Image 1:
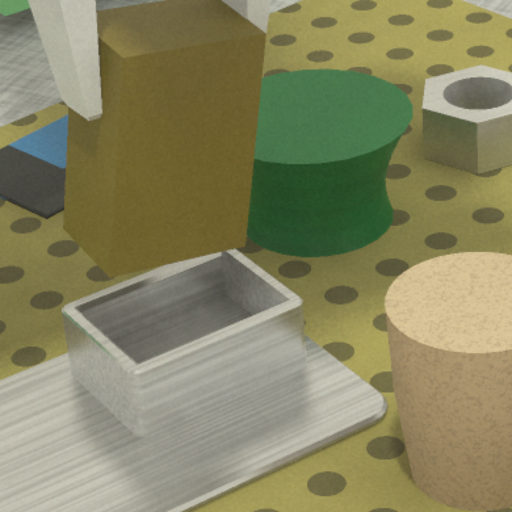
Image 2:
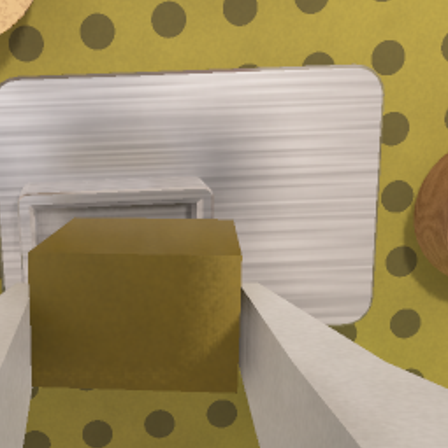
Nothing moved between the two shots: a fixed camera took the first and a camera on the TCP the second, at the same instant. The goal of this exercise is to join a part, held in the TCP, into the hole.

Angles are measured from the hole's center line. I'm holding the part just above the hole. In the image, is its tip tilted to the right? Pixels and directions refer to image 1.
No

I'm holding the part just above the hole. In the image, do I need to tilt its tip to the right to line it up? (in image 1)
Yes

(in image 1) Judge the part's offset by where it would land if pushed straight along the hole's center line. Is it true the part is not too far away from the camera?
Yes

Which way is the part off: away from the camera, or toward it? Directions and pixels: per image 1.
toward

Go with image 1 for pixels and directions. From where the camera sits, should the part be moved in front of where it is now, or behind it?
behind

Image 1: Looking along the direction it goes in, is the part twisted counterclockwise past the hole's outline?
No.

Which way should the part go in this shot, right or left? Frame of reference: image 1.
It should go right.

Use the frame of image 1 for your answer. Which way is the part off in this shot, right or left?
It's off to the left.

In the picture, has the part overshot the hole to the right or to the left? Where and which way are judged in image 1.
It has overshot to the left.
